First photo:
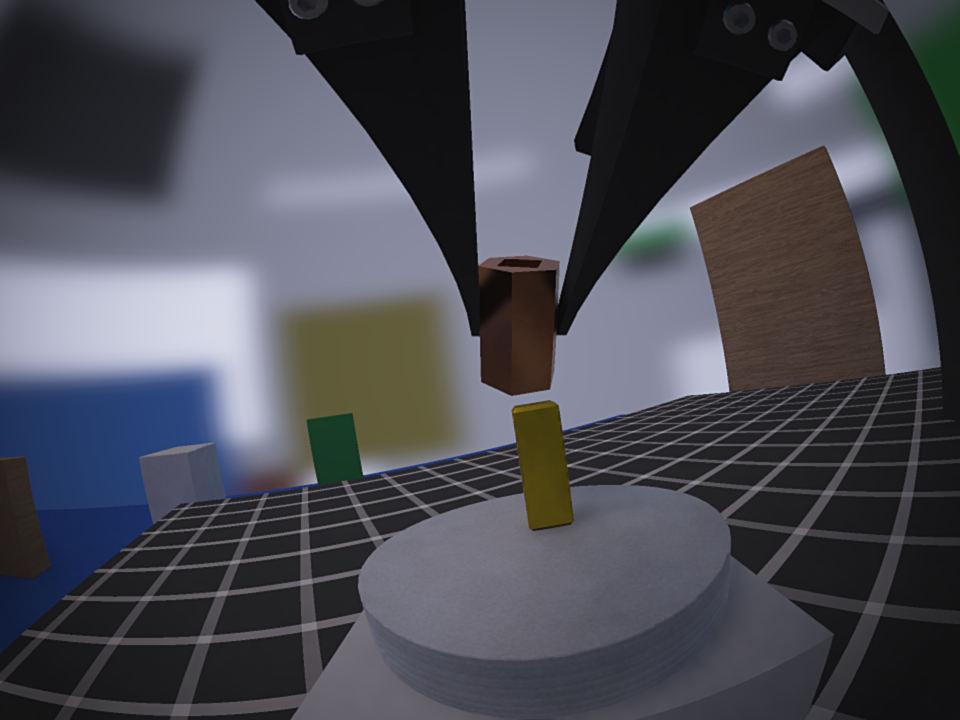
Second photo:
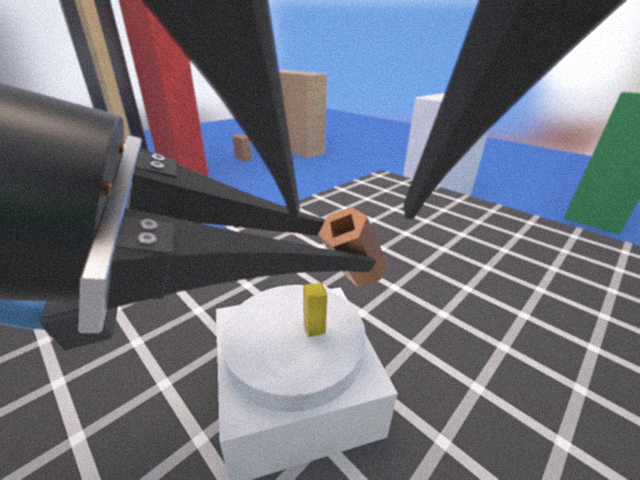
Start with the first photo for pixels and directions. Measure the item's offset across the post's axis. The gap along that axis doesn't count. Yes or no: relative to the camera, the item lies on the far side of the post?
Yes
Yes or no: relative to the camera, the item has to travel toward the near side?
Yes
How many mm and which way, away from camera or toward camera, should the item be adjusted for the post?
33 mm toward the camera.
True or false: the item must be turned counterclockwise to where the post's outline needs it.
True
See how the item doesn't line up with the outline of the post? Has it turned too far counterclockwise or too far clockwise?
clockwise
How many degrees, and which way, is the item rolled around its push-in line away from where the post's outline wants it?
14° clockwise.
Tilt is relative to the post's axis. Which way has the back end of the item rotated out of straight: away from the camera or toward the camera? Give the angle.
Toward the camera, 29°
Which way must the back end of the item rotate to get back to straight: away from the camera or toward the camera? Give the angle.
Away from the camera, 29°
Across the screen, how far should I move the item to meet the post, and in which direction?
3 mm to the right
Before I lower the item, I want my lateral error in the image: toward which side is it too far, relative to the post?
The left.
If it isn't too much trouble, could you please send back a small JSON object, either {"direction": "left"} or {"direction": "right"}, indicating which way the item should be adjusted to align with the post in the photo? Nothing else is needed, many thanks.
{"direction": "right"}
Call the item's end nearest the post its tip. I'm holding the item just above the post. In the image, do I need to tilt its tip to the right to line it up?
Yes
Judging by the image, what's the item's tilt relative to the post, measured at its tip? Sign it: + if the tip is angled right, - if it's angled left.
-9°
